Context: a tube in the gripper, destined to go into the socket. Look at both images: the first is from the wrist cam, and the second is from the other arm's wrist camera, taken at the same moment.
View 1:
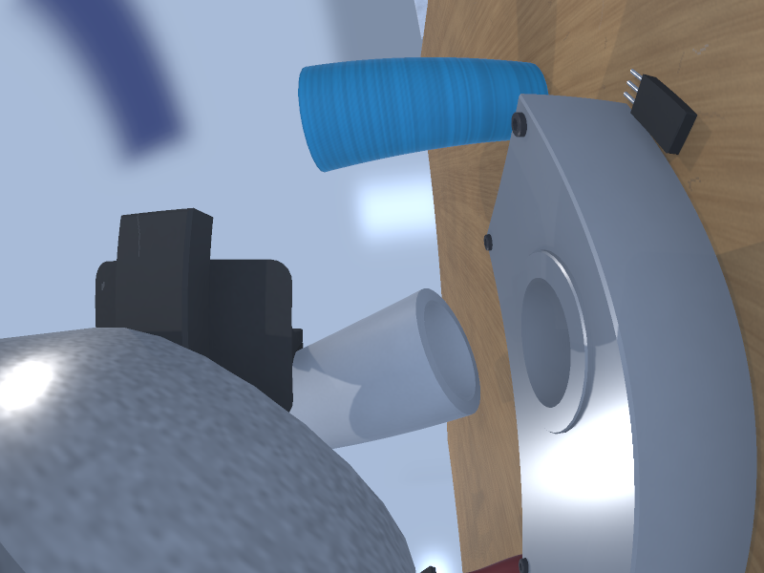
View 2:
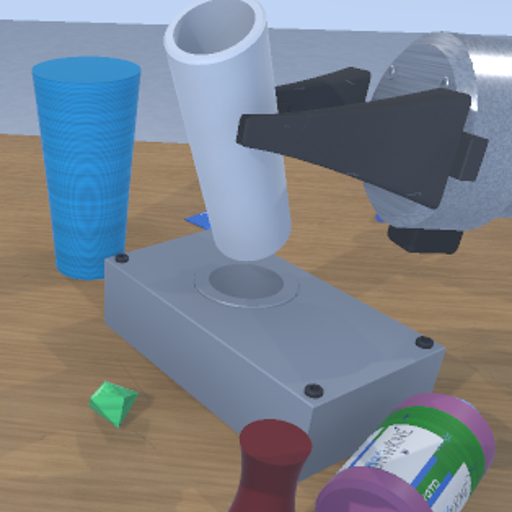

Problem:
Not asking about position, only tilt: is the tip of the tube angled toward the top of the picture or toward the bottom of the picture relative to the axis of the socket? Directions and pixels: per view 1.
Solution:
Up
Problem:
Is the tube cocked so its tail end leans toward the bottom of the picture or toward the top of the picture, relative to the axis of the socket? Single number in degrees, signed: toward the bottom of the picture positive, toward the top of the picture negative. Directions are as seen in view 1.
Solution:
15
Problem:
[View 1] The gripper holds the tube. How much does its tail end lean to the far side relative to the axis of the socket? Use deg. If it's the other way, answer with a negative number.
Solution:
25
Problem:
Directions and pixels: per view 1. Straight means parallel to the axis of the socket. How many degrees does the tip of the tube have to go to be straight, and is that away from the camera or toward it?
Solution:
25°, away from the camera
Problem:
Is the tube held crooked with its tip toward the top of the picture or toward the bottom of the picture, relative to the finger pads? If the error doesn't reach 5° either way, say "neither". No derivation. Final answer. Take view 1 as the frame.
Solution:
Up
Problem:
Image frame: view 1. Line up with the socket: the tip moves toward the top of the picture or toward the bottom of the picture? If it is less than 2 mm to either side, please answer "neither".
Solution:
neither
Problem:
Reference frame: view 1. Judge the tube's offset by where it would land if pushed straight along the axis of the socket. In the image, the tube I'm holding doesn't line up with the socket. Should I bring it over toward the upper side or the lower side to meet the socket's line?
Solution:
lower
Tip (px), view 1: (452, 349)
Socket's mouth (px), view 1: (541, 343)
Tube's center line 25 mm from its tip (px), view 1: (365, 382)
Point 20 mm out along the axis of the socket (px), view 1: (459, 353)
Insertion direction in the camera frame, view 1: [0.99, -0.10, -0.10]
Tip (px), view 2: (252, 230)
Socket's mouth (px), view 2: (246, 280)
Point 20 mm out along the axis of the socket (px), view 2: (251, 235)
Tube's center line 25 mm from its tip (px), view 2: (243, 186)
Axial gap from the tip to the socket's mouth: 21.6 mm
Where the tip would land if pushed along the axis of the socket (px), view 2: (246, 279)
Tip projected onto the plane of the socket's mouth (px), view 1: (542, 338)
